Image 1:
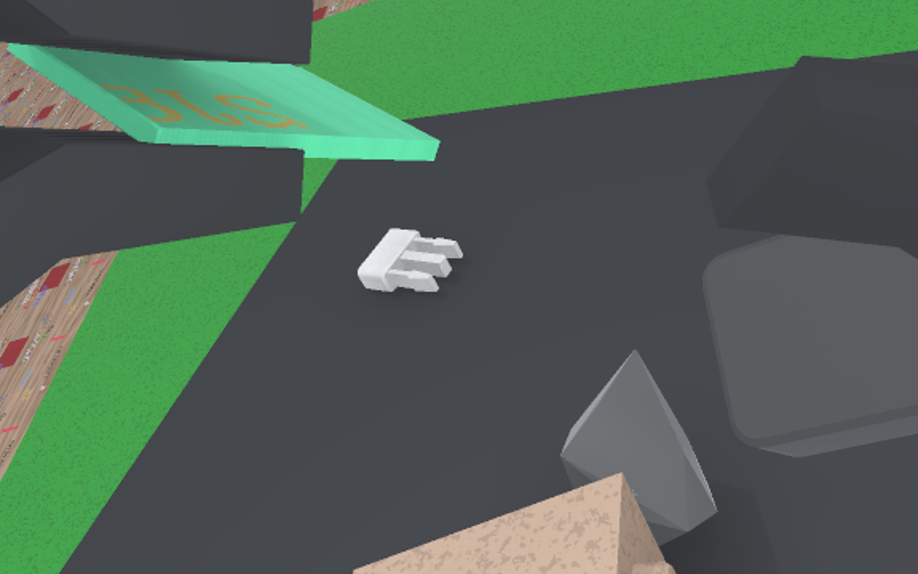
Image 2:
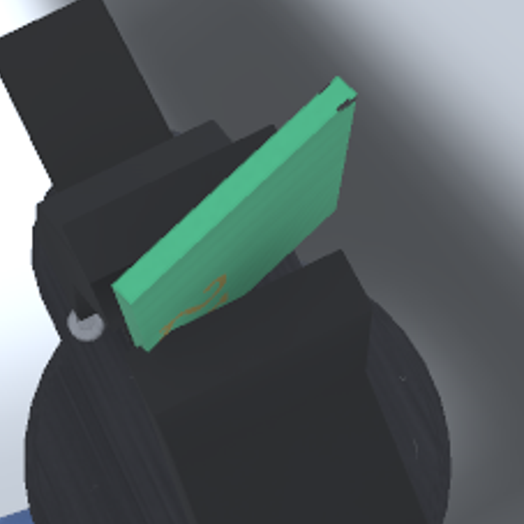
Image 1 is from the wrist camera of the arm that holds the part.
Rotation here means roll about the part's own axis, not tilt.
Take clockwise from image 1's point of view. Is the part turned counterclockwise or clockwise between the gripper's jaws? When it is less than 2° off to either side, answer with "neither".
clockwise

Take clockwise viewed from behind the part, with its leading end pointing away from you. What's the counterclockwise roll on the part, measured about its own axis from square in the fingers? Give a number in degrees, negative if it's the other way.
-17.6

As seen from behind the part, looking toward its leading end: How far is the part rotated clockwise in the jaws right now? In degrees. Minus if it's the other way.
17.6
